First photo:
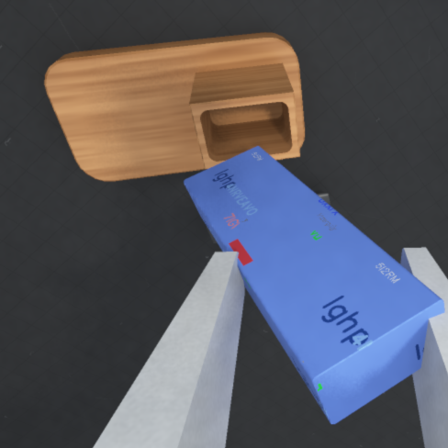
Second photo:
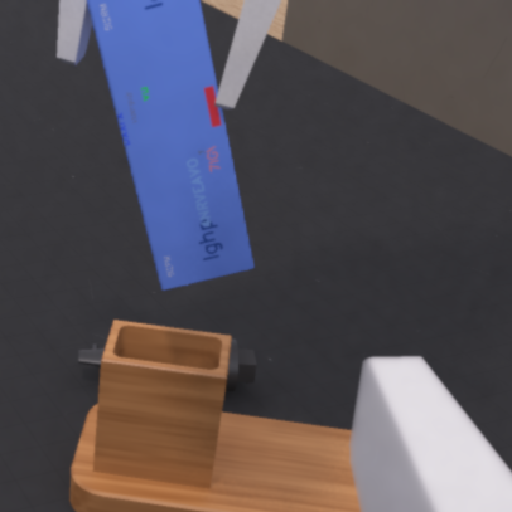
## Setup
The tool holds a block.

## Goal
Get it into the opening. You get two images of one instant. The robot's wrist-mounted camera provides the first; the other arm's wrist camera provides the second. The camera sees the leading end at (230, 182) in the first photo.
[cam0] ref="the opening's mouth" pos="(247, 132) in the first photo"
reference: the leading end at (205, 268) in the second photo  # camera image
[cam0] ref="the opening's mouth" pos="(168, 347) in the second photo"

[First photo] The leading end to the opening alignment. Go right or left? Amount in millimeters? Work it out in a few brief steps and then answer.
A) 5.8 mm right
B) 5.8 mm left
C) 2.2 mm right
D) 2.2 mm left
Leading end at (230, 182), opening at (247, 132)
Gap along the axis ≈ 20.3 mm
Pushed straight in, it lands at (229, 152)
Its miss has a component of 19.1 px left
Scale that way ≈ 3.27 px/mm
Offset = 19.1 / 3.27 = 5.8 mm
=> A

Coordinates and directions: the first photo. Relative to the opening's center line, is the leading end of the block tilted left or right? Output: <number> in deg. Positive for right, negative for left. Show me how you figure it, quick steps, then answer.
Leading end at (230, 182)
50 mm back along its center line: (310, 275)
If it were straight, that would be at (232, 304)
The difference has a component of 80.0 px right
At about 5.25 px/mm, that's 80.0 / 5.25 = 15.2 mm
Its tail end leans asin(15.2 / 50) = 18° that way, so its leading end points left
=> -18

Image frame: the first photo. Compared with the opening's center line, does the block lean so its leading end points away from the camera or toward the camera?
Away

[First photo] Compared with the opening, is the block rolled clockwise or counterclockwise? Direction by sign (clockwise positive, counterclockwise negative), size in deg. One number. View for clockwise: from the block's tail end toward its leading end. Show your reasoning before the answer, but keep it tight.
Across its leading end, its midline runs from (192, 200) to (266, 164)
Matched to the opening, that would run from (189, 193) to (268, 171)
So it's rolled about 11° counterclockwise
=> -11

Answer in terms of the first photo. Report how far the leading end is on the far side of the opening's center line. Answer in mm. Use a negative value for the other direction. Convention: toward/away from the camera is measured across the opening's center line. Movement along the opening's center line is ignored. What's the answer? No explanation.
+6.4

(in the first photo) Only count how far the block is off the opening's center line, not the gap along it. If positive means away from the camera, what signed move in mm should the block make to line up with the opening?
-6.4 mm

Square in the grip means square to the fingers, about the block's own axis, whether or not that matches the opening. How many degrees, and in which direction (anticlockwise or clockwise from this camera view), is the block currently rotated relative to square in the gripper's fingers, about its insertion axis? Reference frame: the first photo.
14°, anticlockwise

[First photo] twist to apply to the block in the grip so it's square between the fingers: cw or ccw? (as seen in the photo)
cw

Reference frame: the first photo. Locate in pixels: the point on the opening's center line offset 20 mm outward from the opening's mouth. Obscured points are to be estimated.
(250, 159)

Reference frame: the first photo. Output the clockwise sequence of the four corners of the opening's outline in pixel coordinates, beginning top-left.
(198, 111), (287, 100), (293, 151), (210, 162)

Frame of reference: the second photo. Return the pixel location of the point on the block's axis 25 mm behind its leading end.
(183, 174)

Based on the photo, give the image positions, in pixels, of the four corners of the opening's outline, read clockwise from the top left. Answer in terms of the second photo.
(121, 324), (222, 338), (218, 371), (111, 356)

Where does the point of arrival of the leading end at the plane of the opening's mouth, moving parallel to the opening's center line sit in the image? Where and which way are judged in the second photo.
(196, 339)

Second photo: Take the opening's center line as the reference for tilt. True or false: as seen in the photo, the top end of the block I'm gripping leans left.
True

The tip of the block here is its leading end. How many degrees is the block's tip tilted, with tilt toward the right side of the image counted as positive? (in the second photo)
18°
